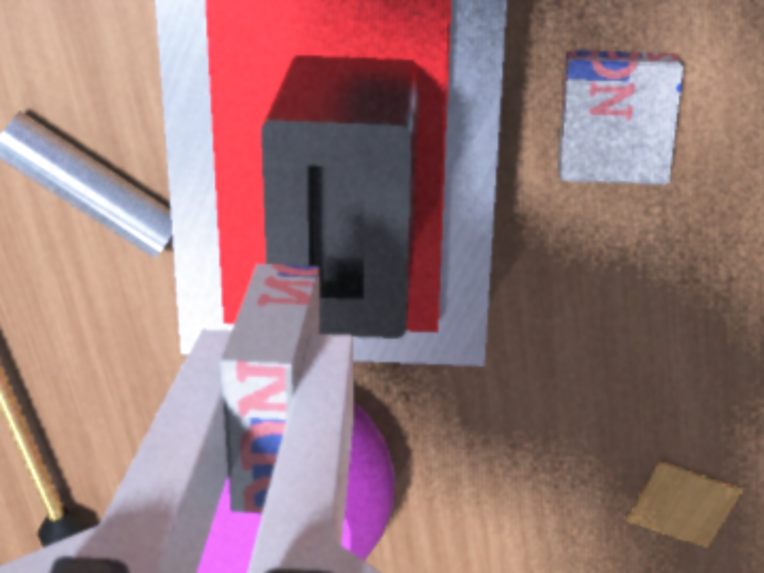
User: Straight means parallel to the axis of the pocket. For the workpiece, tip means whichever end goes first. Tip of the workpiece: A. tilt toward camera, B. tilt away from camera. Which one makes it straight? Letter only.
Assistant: B
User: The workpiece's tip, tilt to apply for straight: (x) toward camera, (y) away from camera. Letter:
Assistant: y
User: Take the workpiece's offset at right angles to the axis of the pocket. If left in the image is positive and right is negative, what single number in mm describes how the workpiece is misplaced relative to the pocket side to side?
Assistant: +2.9 mm
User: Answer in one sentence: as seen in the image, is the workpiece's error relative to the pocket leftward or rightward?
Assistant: Its error is leftward.
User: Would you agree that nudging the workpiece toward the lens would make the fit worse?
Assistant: No
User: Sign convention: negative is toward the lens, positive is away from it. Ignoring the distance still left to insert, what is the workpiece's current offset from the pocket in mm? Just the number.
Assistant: 2.1
